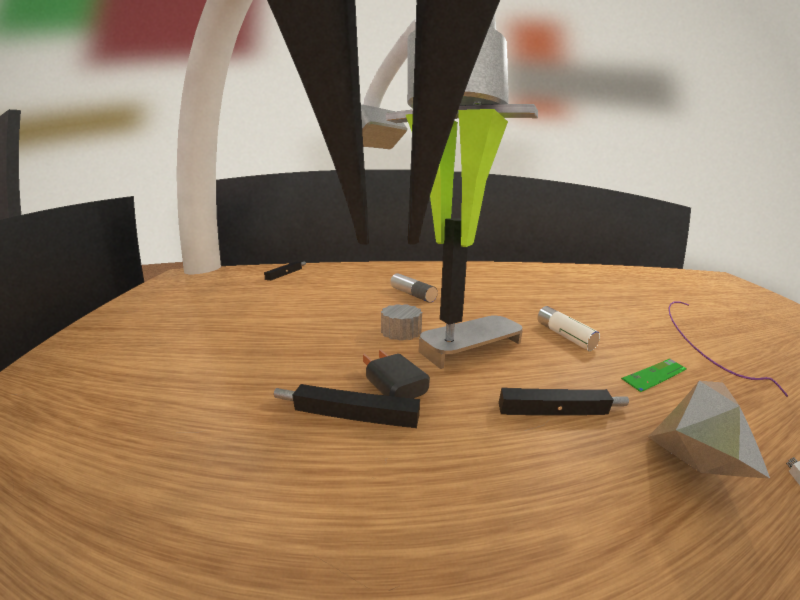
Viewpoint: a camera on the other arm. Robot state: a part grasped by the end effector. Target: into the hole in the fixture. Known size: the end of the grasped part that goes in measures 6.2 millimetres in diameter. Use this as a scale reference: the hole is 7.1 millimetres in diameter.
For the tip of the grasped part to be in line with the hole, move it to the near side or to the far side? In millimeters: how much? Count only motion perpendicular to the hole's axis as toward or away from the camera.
0 mm

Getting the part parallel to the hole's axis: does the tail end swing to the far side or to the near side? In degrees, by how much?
0°
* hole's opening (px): [449, 340]
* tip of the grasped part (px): [449, 339]
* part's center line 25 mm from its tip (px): [451, 306]
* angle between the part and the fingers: 0°
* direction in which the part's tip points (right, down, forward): [-0.01, 0.94, 0.33]
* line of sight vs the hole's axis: 65°
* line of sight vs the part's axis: 65°
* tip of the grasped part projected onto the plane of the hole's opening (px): [449, 340]
